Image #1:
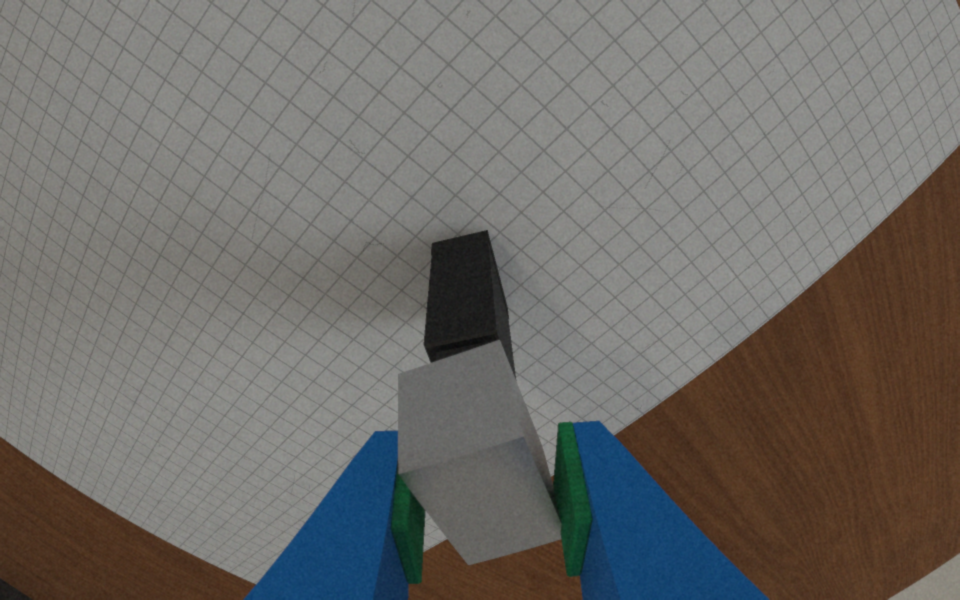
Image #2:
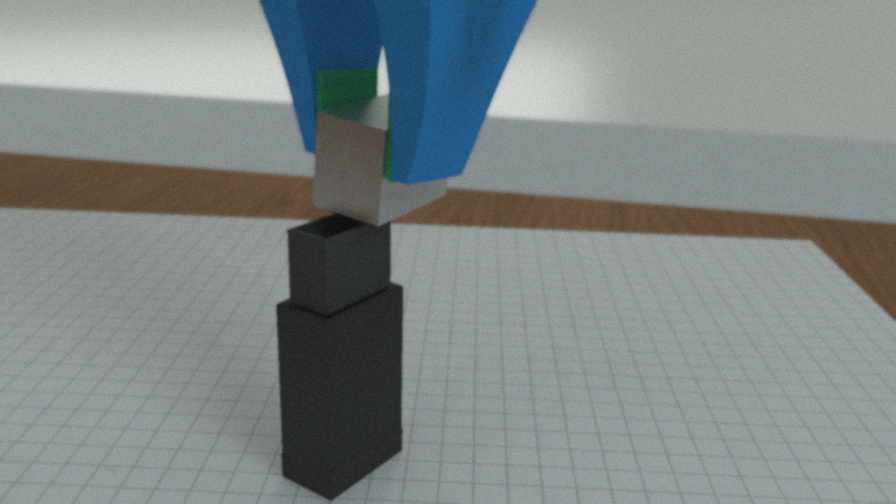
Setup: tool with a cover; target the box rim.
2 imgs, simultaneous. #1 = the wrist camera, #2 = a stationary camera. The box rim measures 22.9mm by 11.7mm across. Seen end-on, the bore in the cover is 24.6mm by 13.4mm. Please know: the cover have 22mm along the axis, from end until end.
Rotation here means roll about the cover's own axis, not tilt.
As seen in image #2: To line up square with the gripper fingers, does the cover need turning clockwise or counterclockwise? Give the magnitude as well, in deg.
Clockwise, 16°
